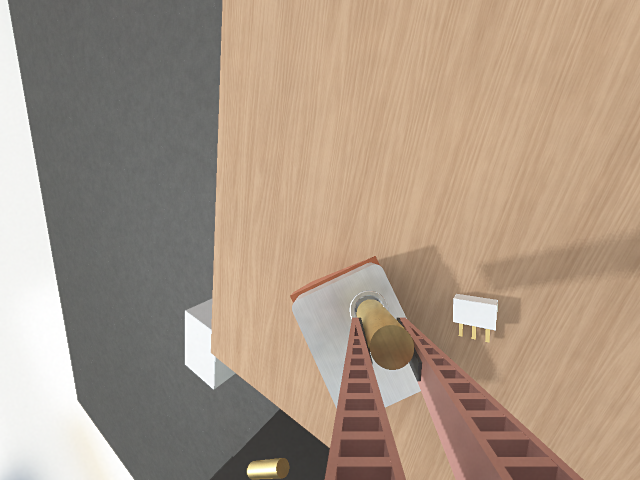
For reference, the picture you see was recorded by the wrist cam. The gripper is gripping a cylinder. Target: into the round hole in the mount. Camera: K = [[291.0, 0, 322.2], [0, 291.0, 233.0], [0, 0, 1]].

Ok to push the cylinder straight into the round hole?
Yes. It's lined up and straight, so slide it straight in.

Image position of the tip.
(371, 313)

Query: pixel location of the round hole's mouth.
(369, 310)

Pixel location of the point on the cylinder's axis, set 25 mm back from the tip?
(377, 323)

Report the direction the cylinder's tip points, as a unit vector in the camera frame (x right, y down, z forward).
[0.03, 0.06, 1.00]

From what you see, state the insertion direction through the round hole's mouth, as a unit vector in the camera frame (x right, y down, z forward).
[0.03, 0.05, 1.00]

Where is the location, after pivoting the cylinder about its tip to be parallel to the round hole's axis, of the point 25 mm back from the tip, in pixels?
(376, 323)

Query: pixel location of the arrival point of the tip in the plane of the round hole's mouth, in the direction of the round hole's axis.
(369, 310)
